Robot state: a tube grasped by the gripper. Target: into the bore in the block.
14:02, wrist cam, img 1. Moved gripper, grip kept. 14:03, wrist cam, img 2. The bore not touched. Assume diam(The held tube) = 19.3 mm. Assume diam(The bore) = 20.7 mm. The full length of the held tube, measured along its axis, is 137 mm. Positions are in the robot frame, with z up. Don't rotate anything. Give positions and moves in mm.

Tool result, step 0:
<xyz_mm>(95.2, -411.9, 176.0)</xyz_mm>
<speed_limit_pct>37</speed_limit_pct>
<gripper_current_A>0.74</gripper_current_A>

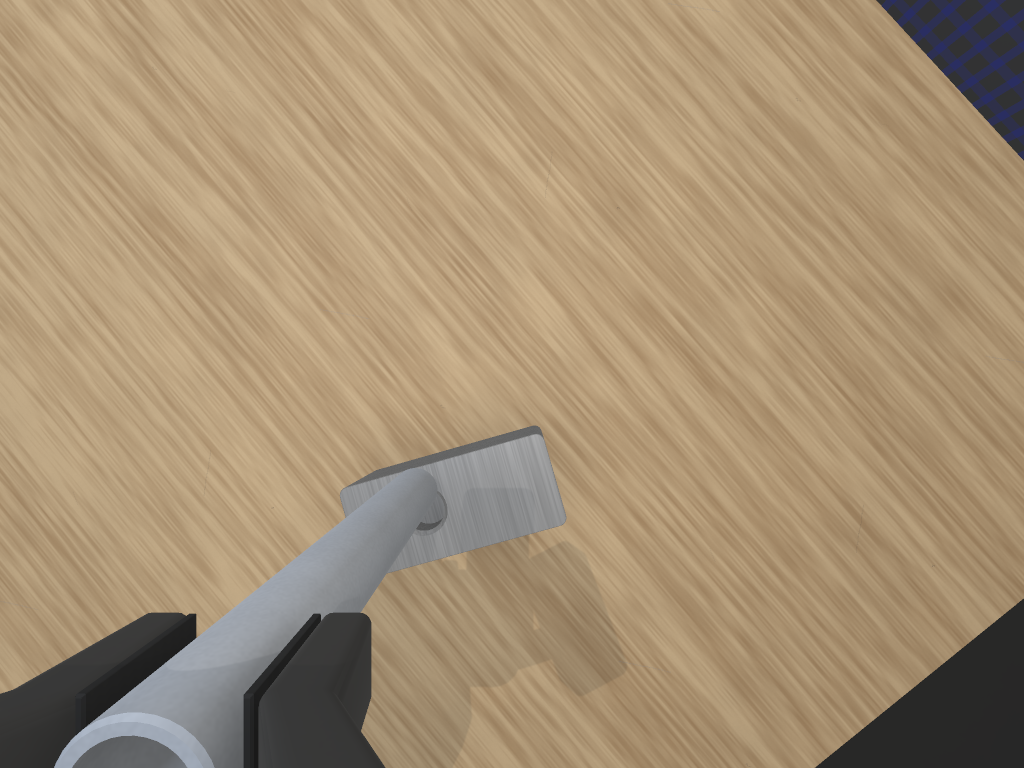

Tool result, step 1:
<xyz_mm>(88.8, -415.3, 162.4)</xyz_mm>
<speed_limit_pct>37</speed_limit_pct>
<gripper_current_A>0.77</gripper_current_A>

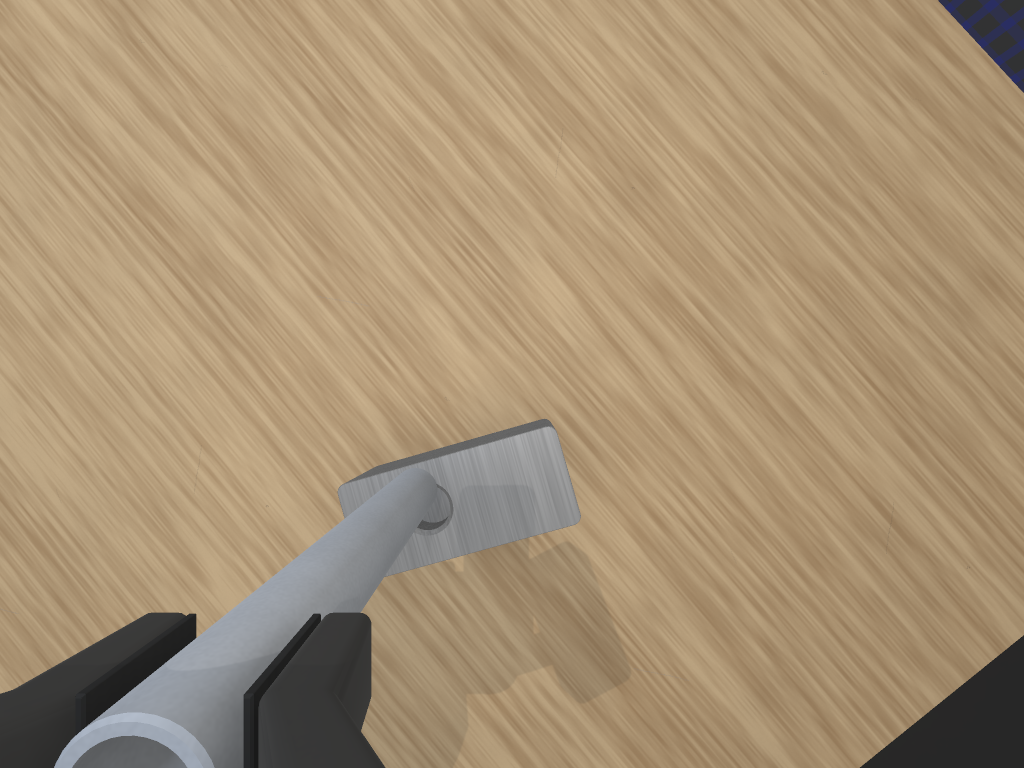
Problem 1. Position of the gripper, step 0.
(95.2, -411.9, 176.0)
